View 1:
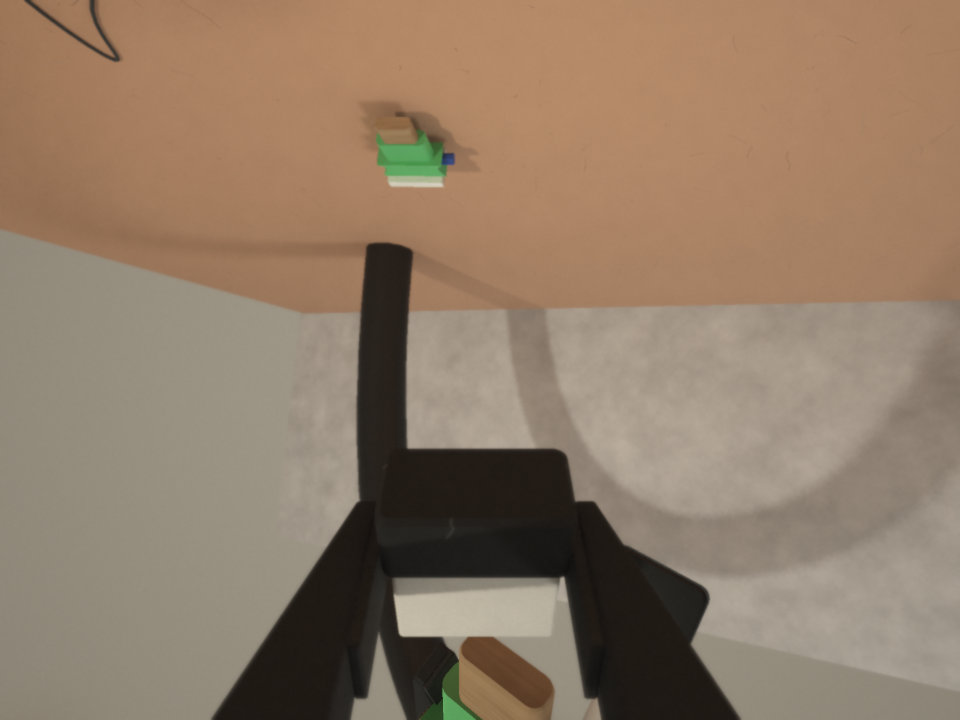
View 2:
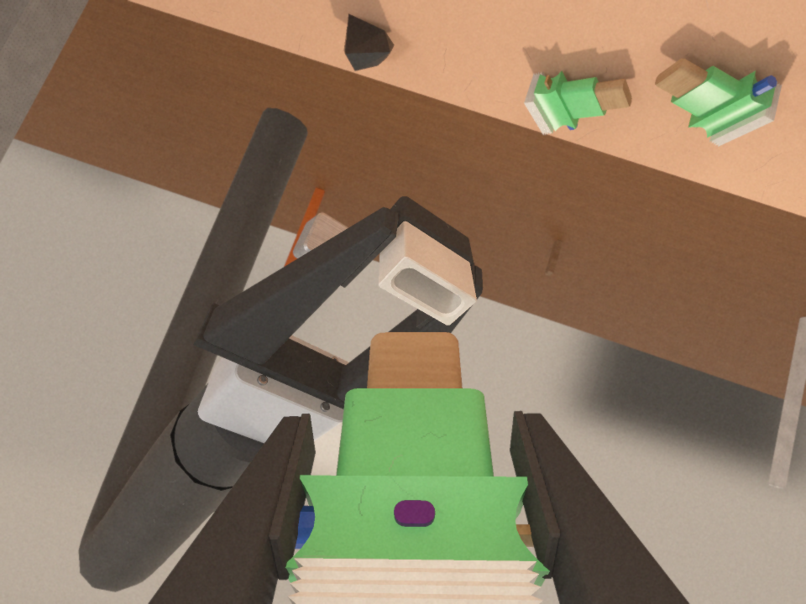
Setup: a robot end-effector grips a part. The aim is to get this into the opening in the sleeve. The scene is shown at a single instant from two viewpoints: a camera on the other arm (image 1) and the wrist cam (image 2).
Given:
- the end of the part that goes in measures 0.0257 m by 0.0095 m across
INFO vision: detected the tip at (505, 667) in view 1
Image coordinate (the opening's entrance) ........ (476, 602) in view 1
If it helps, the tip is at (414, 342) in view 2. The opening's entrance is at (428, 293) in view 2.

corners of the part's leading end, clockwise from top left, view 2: (372, 332), (456, 332), (455, 352), (374, 352)
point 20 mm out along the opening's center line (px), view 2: (431, 334)
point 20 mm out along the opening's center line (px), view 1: (476, 651)
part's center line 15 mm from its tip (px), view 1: (503, 700)
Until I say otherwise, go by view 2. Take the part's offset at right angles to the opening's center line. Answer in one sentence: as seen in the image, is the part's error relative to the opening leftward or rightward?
Its error is leftward.
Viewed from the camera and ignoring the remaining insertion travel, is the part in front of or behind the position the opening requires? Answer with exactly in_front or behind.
in_front
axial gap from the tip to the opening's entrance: 27.8 mm
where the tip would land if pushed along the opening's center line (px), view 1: (509, 601)
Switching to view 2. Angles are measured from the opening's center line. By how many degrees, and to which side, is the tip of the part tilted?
2° to the right
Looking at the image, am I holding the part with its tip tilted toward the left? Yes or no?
No
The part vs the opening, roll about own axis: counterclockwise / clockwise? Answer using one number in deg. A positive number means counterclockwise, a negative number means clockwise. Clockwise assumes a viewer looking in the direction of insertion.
+39
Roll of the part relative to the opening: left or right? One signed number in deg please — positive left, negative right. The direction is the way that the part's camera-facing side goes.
+39
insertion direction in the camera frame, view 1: [0.00, -0.82, -0.58]
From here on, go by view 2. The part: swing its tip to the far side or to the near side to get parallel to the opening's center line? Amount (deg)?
3 degrees to the far side
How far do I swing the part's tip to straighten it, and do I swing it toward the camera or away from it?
3°, away from the camera
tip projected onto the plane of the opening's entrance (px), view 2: (412, 283)
